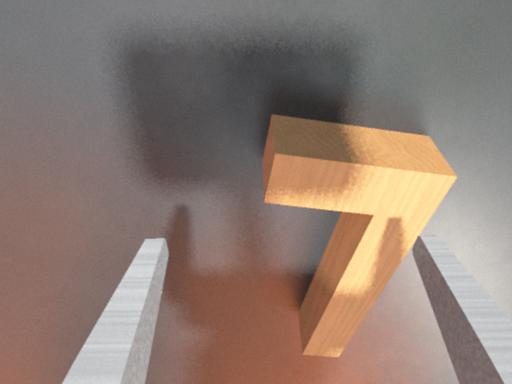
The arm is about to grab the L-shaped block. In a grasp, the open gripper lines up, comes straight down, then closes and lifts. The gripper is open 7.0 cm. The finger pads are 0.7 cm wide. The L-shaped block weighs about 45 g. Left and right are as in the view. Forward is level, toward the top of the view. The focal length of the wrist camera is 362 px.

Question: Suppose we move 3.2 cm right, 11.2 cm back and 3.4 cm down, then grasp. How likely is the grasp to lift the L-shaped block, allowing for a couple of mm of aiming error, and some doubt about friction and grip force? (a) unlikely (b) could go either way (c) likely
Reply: c
